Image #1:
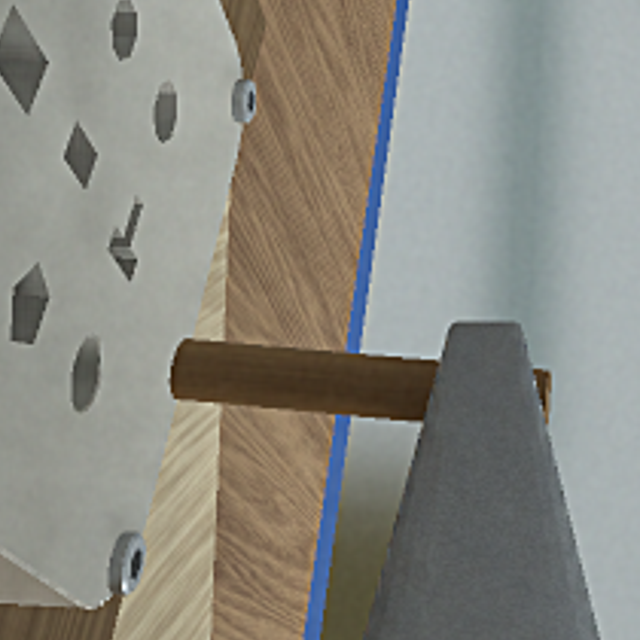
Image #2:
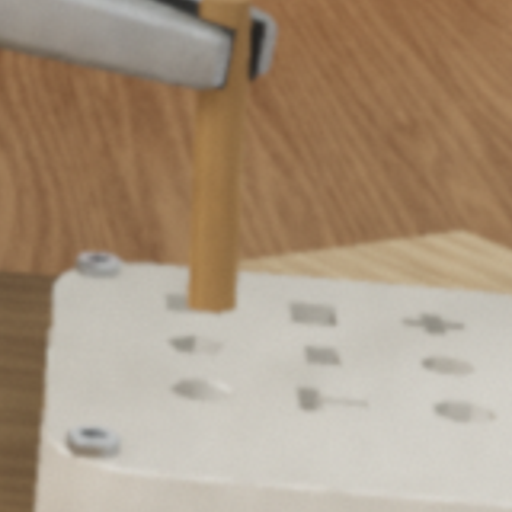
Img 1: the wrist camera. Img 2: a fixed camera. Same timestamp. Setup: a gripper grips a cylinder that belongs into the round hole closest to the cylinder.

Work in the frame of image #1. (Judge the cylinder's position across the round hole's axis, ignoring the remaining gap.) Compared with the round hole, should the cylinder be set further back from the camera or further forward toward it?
Further back
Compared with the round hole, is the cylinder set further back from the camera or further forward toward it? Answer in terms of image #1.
Further forward
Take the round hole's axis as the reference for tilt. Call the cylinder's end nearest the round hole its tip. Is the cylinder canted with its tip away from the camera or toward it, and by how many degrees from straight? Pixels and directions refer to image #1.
Tip away from the camera, 3°
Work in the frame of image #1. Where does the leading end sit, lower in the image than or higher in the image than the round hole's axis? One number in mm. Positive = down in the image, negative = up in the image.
-0.8
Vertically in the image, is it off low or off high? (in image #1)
High
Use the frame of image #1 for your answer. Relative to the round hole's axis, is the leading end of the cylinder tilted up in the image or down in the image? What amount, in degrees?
up, 2°
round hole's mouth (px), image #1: [87, 373]
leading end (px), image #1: [182, 368]
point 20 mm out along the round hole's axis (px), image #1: [289, 383]
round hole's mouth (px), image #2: [200, 389]
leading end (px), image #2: [211, 306]
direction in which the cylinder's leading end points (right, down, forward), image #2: [-0.03, 0.97, 0.25]
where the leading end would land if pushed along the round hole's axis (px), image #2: [203, 386]
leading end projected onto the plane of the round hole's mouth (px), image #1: [84, 363]
